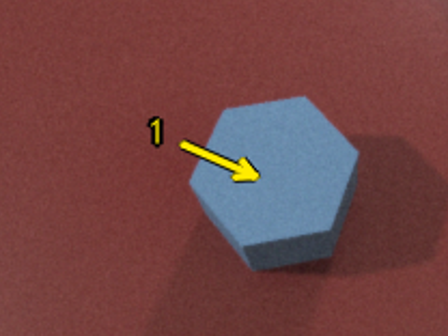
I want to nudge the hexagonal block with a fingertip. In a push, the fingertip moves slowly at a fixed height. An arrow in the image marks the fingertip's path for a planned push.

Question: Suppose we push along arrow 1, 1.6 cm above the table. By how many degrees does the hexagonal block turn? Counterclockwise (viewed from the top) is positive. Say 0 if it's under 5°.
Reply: 0
